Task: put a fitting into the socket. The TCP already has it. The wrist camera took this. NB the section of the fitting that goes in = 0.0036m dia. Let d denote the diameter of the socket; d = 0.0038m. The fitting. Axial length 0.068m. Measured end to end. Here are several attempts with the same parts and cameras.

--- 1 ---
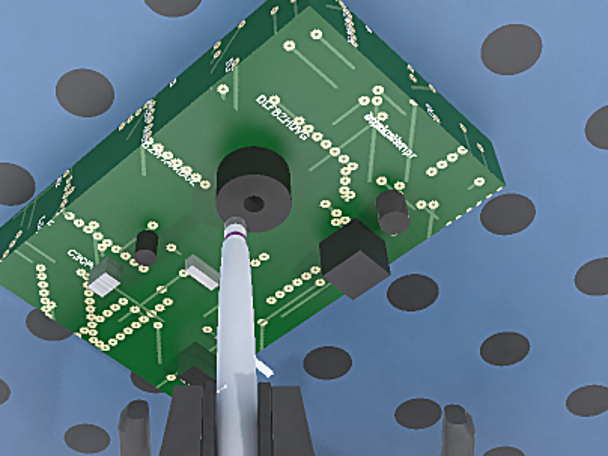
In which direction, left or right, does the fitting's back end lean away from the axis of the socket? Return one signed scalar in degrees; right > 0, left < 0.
1
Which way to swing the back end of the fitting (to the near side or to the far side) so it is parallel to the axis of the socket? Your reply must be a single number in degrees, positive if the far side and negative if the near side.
8
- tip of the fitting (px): (235, 225)

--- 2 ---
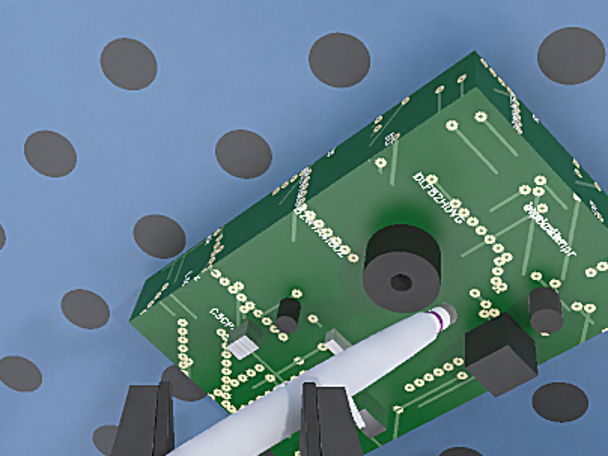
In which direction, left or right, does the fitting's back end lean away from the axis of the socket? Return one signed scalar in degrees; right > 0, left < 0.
-29
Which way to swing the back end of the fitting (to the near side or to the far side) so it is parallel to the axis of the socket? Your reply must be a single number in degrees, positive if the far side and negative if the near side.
18
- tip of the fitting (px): (447, 313)

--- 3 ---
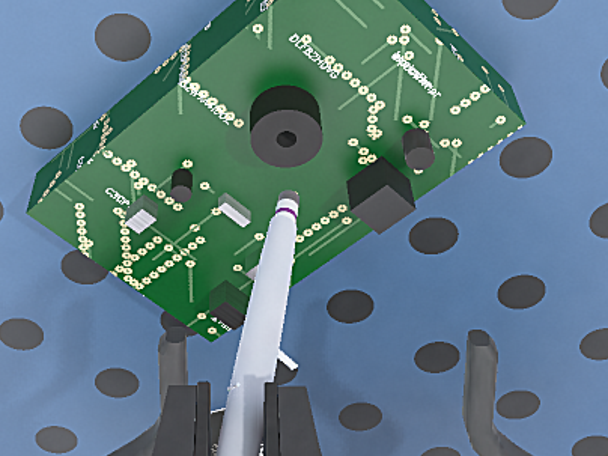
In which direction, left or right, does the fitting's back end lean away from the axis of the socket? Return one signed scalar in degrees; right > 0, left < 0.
-10
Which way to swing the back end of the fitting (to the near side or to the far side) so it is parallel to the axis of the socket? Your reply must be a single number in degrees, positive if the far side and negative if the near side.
1
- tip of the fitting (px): (289, 198)

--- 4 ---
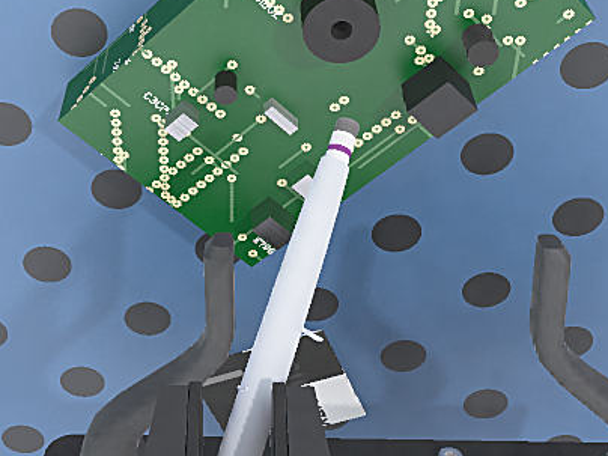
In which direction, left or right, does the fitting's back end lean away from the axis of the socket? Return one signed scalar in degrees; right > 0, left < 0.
-24
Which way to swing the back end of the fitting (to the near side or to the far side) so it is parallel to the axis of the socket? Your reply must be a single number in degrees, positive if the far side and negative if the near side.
-26
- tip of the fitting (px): (348, 123)

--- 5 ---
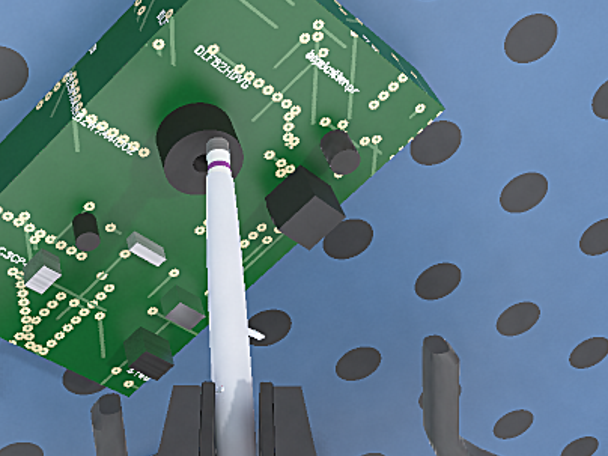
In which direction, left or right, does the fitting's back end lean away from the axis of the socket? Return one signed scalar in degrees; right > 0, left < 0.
-13
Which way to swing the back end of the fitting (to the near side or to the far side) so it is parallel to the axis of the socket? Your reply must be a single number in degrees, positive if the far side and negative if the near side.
-13
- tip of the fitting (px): (217, 143)

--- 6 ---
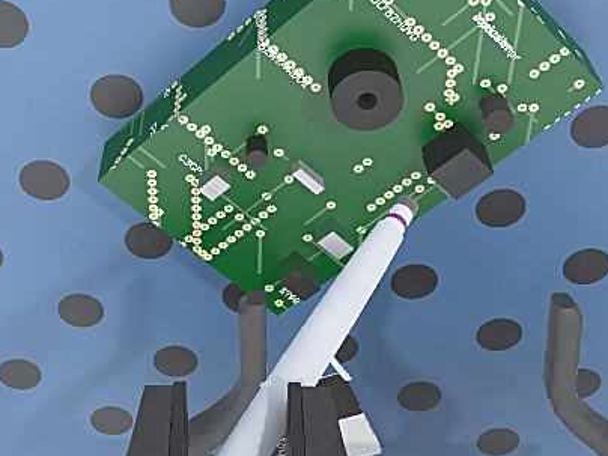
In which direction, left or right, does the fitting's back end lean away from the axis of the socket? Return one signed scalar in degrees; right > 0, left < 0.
-32
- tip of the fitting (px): (408, 203)
